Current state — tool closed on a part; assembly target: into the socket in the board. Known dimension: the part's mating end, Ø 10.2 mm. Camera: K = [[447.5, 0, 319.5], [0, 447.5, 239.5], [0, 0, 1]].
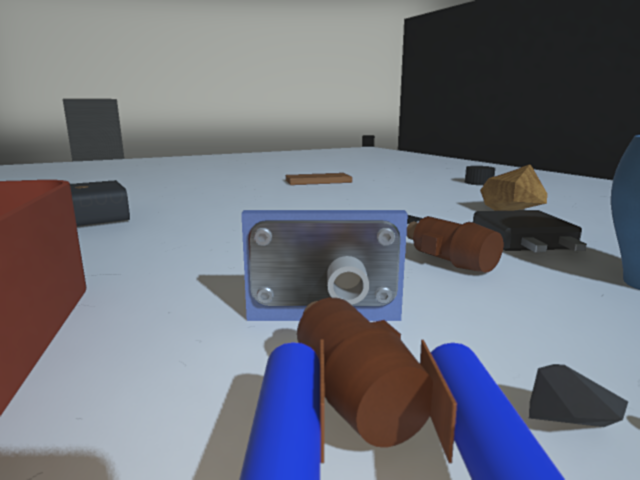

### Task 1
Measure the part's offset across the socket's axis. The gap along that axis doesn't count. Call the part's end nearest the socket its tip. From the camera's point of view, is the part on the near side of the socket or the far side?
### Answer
The far side.
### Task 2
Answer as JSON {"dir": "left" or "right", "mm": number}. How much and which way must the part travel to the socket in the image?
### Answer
{"dir": "right", "mm": 11}
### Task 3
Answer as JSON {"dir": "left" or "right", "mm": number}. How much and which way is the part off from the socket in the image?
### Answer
{"dir": "left", "mm": 11}
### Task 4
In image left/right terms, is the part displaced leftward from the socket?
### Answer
Yes
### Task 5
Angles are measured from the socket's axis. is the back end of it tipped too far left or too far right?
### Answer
right
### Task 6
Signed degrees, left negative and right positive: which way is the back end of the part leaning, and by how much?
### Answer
+21°
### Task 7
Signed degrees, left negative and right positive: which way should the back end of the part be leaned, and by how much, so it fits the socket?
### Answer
-21°
